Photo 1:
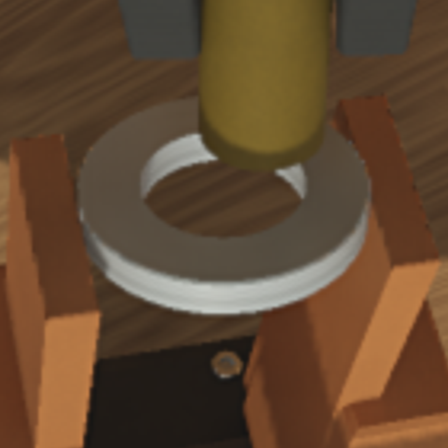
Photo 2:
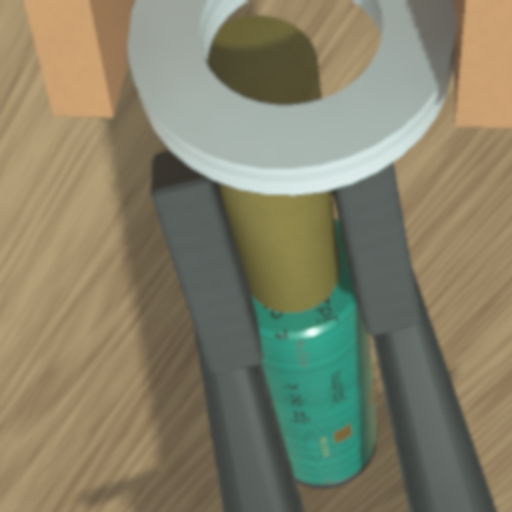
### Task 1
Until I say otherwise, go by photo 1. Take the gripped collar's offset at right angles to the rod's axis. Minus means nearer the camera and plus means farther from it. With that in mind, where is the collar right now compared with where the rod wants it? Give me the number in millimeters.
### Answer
-3.9 mm

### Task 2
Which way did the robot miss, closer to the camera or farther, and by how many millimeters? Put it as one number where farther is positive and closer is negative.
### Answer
-3.9 mm

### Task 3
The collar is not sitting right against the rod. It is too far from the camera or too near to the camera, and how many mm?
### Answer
Too near to the camera, by 3.9 mm.

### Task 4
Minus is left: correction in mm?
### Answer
4.2 mm

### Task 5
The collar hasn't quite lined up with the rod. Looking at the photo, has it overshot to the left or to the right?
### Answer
It has overshot to the left.
